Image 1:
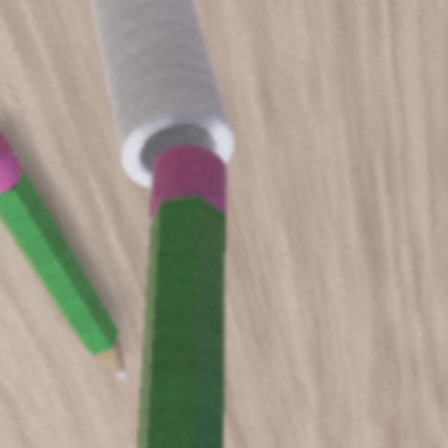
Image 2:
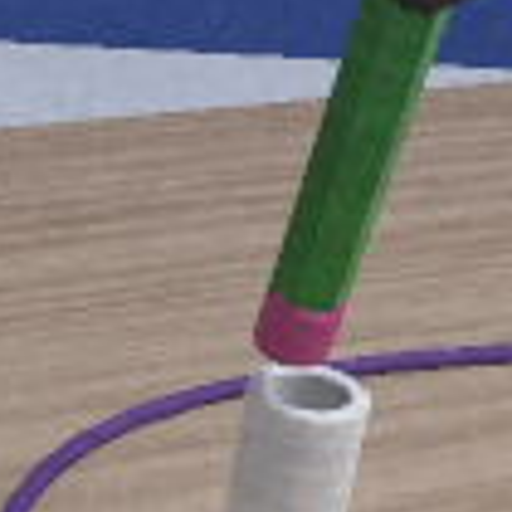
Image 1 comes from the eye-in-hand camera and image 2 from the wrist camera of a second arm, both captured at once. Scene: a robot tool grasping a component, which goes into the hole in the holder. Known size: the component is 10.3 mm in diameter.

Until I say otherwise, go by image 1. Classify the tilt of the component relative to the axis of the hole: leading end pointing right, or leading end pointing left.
right
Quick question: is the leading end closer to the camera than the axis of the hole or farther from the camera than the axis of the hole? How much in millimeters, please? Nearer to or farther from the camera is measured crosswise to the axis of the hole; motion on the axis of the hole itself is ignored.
3.5 mm closer
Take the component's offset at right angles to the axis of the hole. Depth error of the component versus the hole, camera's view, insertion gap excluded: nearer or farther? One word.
nearer
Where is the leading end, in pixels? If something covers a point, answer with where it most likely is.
[189, 165]
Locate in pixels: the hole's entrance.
[178, 153]
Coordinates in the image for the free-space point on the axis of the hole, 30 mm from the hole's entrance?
[220, 323]
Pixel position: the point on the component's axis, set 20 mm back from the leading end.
[185, 283]
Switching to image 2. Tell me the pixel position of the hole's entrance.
[308, 389]
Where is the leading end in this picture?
[289, 348]
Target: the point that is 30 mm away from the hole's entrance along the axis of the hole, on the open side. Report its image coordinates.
[351, 176]
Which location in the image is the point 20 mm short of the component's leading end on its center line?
[332, 222]
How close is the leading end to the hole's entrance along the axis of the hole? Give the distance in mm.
5.9 mm
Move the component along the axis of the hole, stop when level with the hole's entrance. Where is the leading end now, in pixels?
[281, 388]
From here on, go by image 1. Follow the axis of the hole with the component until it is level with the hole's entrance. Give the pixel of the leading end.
[182, 135]
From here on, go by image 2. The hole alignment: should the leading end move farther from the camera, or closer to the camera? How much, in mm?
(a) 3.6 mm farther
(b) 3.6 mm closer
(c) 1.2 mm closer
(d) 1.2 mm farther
d
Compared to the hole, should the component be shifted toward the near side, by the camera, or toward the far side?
Toward the far side, 1.2 mm.
